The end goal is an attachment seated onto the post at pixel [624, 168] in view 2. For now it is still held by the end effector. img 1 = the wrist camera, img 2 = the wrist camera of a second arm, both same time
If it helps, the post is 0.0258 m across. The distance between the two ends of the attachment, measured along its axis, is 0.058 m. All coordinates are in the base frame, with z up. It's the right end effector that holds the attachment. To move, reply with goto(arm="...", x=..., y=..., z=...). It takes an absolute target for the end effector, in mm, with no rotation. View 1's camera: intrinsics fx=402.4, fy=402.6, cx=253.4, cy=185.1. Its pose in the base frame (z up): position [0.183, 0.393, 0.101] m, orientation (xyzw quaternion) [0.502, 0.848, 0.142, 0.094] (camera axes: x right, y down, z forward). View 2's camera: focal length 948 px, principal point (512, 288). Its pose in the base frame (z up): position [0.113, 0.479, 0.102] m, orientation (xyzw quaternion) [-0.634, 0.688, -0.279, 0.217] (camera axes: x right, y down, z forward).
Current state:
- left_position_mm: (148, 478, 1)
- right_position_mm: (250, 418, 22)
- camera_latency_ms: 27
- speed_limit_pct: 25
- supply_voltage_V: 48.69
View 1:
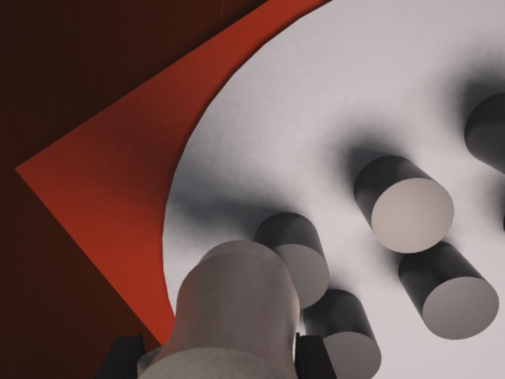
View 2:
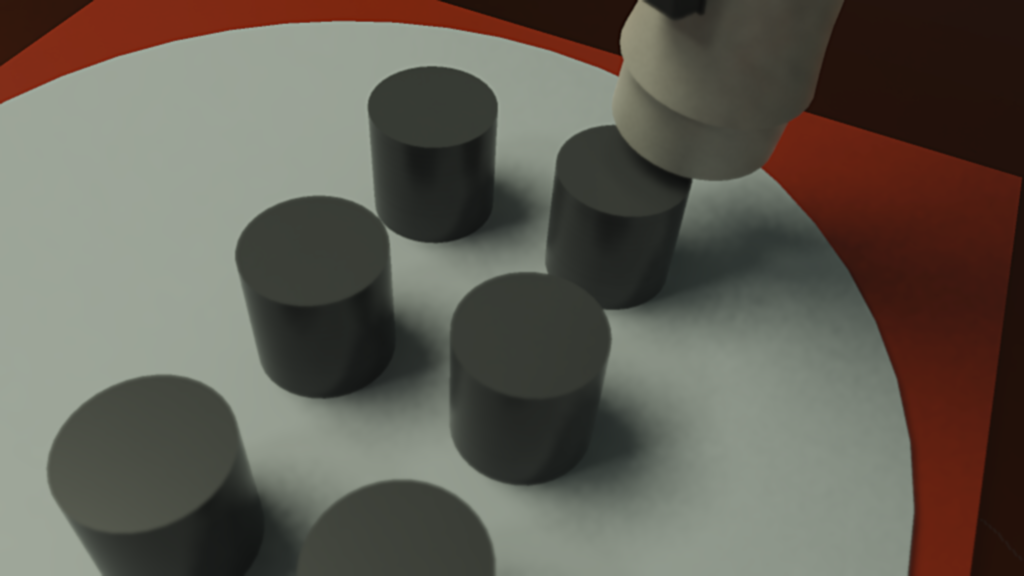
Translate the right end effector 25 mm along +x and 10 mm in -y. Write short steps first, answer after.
Now at (250, 418, 22)
Move by (25, -10, 0)
x: 250 + 25 = 275
y: 418 - 10 = 408
z: 22 + 0 = 22
Answer: goto(arm="right", x=275, y=408, z=22)

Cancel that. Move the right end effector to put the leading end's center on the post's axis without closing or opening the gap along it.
goto(arm="right", x=242, y=432, z=22)
